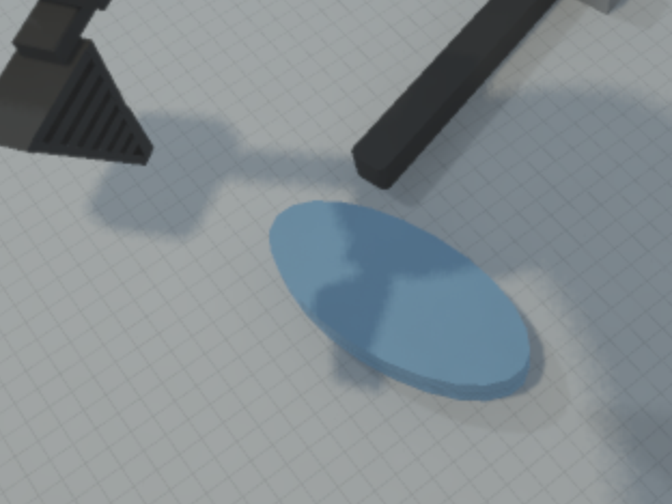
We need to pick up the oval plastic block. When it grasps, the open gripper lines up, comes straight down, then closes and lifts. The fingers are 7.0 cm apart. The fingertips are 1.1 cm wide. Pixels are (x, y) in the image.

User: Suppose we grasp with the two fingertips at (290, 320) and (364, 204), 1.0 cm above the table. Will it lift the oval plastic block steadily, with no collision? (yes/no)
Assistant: yes
